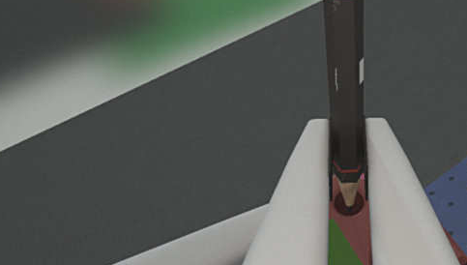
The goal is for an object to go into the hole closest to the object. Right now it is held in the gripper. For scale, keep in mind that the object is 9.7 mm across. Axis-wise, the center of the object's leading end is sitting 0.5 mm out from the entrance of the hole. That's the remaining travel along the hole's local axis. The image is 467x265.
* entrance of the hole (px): x=349, y=200
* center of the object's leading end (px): x=349, y=212
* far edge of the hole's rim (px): x=348, y=187
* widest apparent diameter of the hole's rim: 30 px
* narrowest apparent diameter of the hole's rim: 27 px
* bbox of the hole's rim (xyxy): [334, 187, 364, 214]
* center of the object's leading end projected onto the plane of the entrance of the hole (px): x=349, y=212
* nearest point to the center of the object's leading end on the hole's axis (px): x=349, y=200
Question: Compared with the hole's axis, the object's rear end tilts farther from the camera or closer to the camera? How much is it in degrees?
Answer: 5° farther
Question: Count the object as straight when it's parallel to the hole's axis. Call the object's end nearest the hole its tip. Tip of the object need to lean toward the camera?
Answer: No
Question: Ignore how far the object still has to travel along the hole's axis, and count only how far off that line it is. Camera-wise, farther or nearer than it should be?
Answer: Nearer
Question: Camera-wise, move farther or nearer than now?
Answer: Farther
